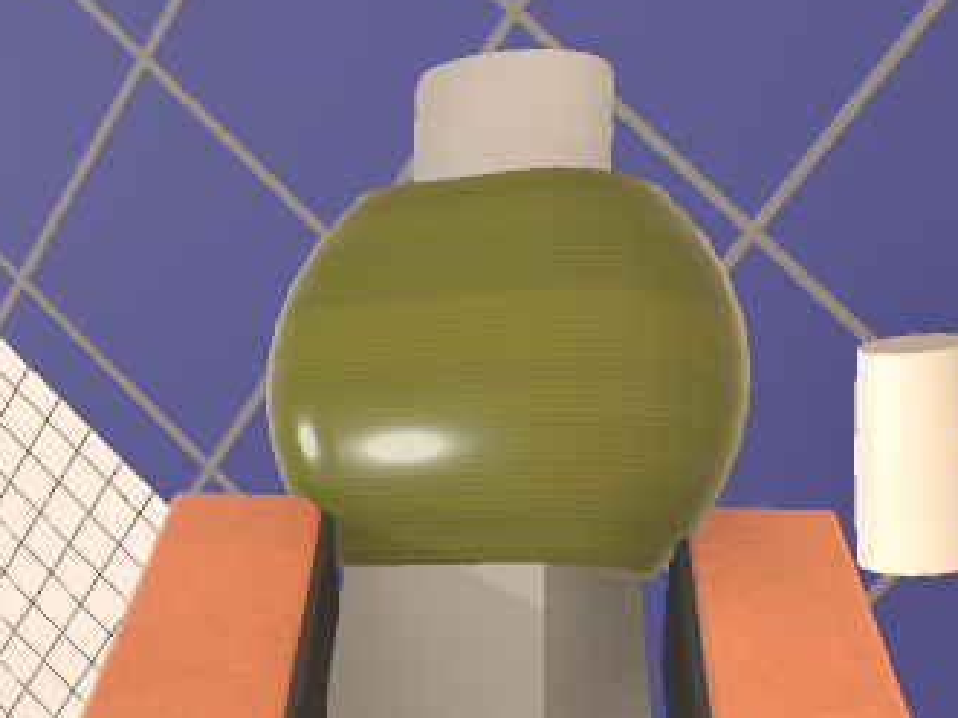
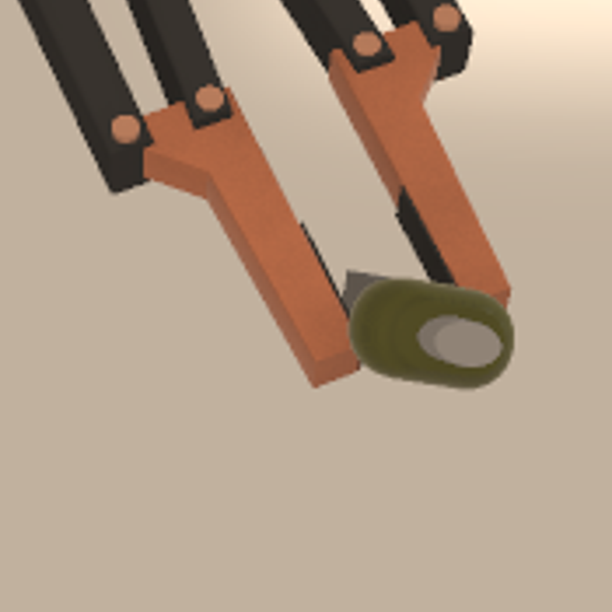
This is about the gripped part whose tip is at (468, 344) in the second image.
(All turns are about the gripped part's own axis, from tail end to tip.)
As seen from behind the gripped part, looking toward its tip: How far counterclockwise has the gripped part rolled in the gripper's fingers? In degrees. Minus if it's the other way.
29
